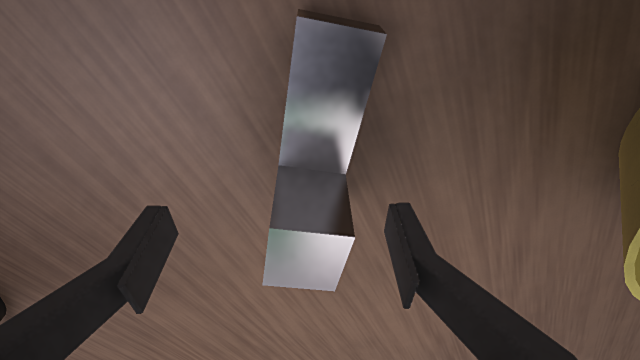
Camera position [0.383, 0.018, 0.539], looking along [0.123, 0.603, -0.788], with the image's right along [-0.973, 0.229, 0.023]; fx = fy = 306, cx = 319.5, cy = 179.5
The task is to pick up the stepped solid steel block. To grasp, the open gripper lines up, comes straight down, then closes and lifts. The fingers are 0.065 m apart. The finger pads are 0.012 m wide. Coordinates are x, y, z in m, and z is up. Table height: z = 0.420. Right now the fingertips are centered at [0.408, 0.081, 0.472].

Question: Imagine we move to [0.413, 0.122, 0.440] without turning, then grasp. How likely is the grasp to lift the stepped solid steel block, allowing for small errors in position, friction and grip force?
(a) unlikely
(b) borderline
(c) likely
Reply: c
